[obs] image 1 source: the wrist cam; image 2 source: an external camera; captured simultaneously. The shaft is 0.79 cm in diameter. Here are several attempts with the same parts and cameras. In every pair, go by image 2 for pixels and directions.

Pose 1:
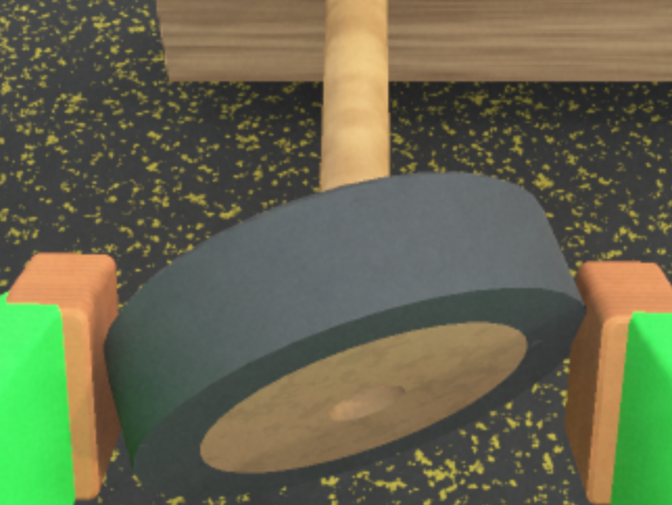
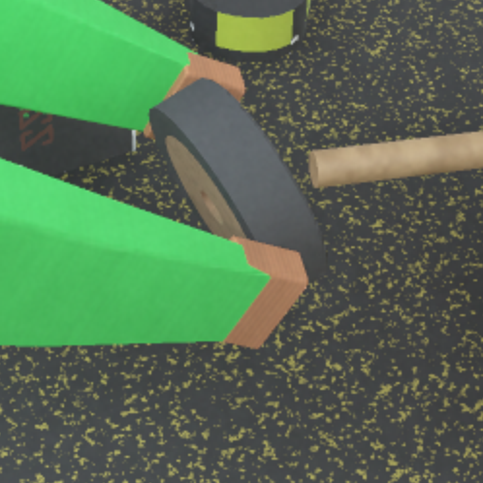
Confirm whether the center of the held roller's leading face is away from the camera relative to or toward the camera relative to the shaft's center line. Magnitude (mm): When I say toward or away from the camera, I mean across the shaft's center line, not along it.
Away, 3.7 mm
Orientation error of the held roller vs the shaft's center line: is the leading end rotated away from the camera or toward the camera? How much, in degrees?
Away, 2 deg
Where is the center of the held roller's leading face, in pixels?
(262, 174)
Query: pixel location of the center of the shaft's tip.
(313, 169)
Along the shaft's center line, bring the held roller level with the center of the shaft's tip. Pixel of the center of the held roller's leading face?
(309, 169)
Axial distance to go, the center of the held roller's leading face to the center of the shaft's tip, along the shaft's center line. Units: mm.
10.3 mm

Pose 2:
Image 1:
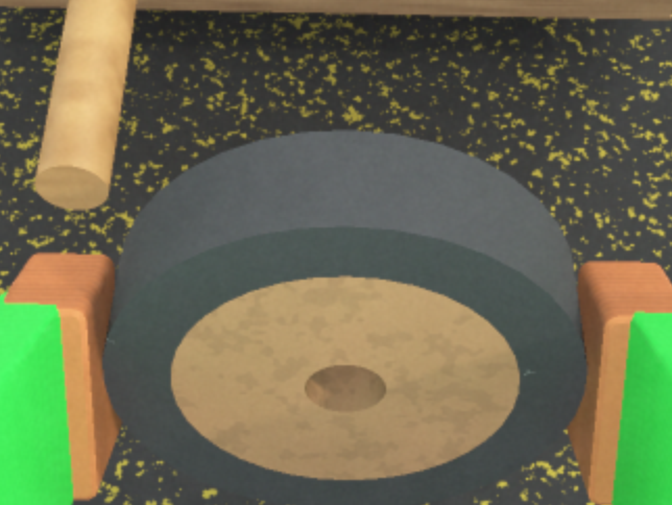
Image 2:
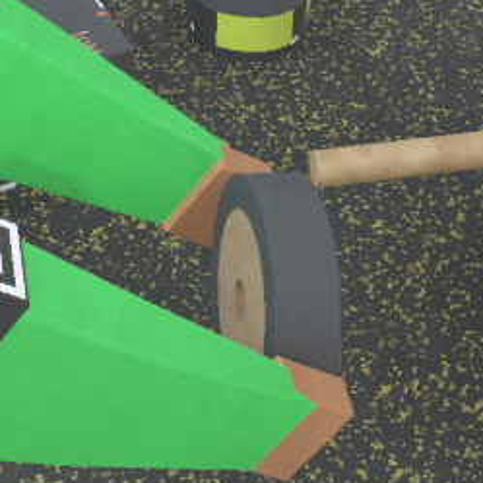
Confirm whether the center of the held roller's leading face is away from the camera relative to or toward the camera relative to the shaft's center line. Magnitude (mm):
Toward, 17.1 mm
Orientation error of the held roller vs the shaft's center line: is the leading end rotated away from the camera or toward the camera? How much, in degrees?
Away, 5 deg
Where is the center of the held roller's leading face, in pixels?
(304, 297)
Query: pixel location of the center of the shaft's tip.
(313, 169)
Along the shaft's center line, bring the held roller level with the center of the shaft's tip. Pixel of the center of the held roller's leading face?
(349, 291)
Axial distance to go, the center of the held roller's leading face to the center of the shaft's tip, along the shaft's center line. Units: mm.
9.2 mm

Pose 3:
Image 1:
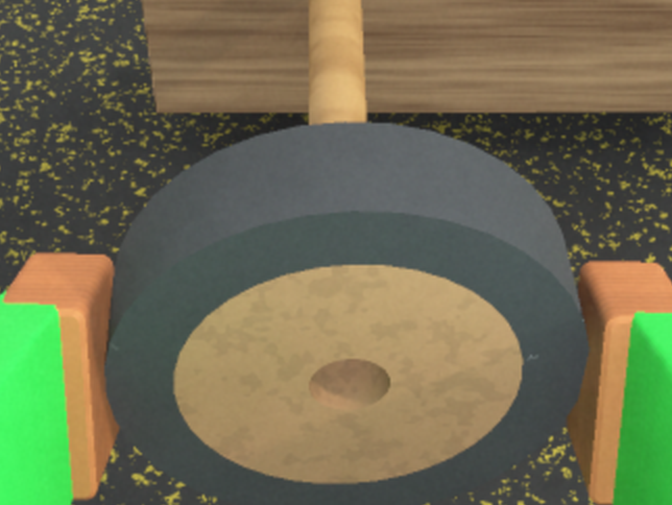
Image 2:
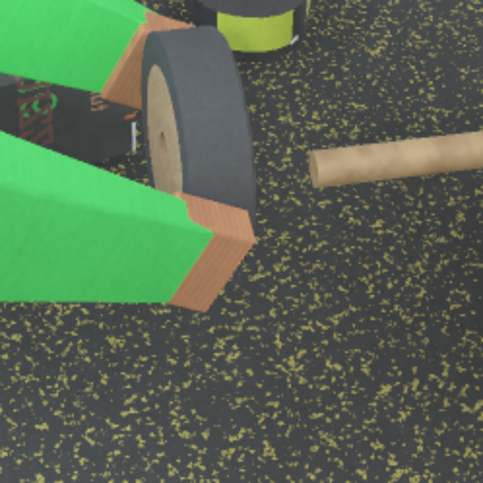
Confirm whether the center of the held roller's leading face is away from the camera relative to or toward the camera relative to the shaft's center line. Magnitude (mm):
Toward, 6.7 mm
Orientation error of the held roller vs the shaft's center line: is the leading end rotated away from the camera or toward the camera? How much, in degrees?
Away, 2 deg
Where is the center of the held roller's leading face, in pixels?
(226, 144)
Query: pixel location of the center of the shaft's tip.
(313, 169)
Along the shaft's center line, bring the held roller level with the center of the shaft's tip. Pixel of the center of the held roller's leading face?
(316, 133)
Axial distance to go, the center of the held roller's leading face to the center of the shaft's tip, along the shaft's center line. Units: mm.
19.1 mm
